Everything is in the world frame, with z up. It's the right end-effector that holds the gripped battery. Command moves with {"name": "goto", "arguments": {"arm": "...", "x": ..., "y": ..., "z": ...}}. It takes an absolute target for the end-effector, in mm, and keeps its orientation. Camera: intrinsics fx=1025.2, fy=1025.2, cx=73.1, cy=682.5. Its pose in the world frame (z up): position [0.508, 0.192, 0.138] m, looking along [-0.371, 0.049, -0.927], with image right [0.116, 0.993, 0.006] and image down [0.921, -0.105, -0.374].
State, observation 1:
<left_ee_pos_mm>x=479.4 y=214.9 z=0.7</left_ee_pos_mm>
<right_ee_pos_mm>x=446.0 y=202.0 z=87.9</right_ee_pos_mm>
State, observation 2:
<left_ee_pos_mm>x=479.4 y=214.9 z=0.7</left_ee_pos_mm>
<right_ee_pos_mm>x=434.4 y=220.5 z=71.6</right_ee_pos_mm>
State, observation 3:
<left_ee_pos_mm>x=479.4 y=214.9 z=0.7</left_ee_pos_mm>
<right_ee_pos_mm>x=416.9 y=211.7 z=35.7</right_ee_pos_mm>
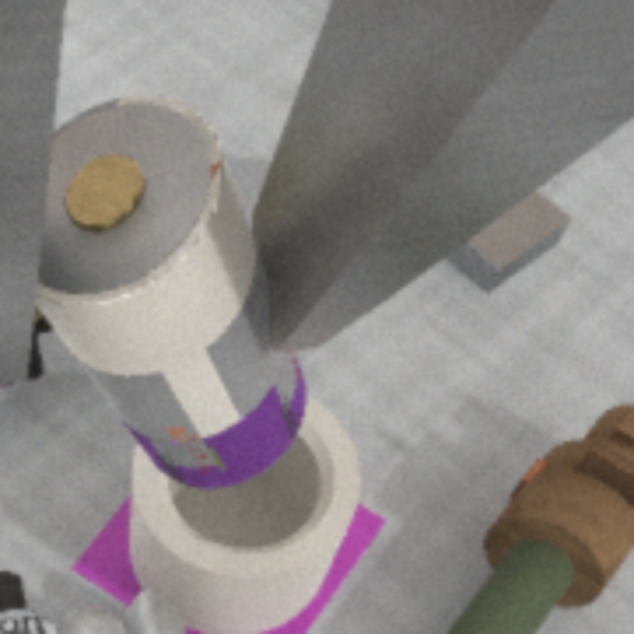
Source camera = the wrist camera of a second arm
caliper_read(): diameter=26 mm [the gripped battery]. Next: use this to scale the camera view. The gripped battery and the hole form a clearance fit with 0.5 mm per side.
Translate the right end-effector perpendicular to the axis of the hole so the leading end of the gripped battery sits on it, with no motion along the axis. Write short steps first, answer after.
Now at x=416.9 y=211.7 z=35.7
Move by x=-1.0 y=6.7 z=0.4
x: 416.9 - 1.0 = 415.9
y: 211.7 + 6.7 = 218.4
z: 35.7 + 0.4 = 36.1
Final answer: {"name": "goto", "arguments": {"arm": "right", "x": 415.9, "y": 218.4, "z": 36.1}}
